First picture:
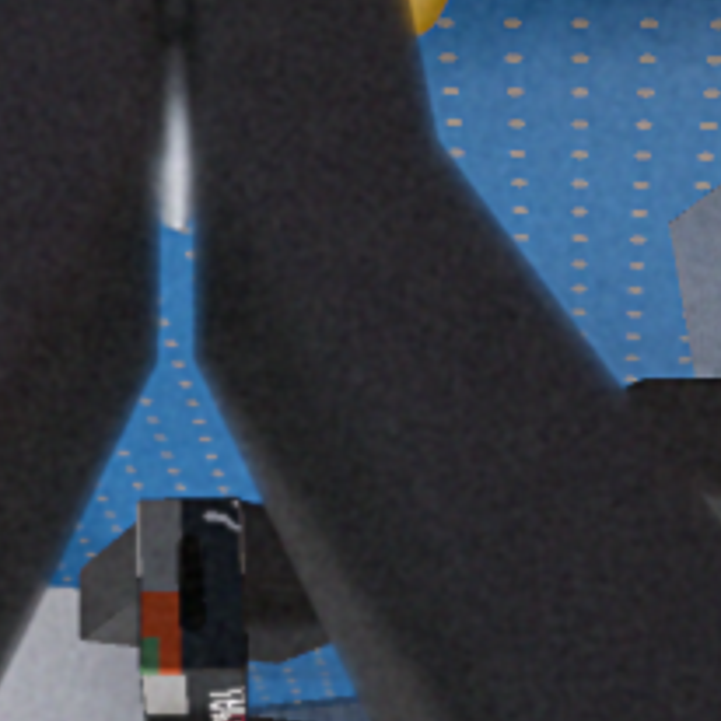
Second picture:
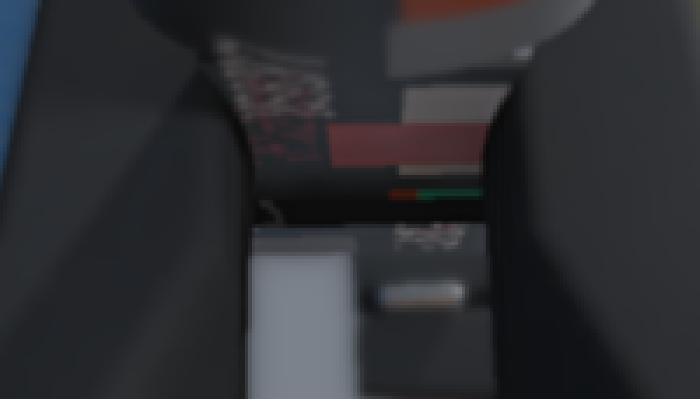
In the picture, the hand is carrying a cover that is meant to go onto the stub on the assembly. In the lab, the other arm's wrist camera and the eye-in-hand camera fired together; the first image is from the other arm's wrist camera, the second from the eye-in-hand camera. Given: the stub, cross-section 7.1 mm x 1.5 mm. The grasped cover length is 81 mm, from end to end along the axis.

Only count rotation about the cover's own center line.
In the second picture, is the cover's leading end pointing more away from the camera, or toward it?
Away
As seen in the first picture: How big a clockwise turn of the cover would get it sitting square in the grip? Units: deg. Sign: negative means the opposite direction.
0.0
